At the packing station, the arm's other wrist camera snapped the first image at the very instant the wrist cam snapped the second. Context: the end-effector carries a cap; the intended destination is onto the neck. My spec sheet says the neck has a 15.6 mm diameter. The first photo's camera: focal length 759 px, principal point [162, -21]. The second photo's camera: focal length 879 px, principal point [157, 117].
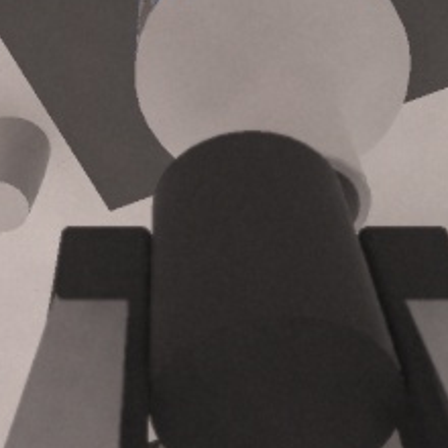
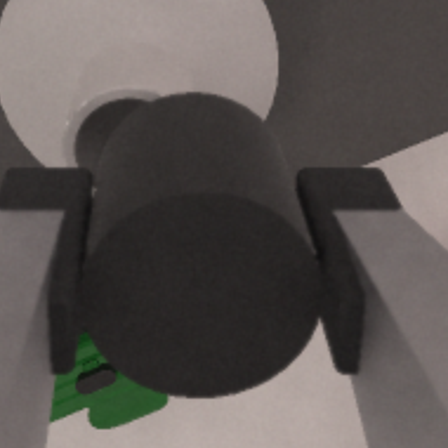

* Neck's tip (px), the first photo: [304, 208]
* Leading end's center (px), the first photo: [247, 207]
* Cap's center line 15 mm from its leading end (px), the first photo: [263, 318]
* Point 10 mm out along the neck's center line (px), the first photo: [320, 275]
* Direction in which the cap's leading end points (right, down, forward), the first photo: [0.00, -0.42, 0.91]
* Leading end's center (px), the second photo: [191, 179]
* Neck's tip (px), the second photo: [130, 150]
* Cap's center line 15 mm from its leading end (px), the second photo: [197, 248]
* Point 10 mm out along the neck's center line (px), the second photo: [127, 190]
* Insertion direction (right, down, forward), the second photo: [0.00, -0.38, 0.93]
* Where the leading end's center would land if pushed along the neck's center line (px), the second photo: [191, 169]
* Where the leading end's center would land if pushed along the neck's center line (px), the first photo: [244, 192]
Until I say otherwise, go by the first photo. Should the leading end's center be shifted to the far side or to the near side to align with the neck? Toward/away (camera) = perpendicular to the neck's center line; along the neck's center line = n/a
Far side
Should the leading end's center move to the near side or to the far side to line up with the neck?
Far side
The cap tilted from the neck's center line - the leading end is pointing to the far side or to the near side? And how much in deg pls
0°
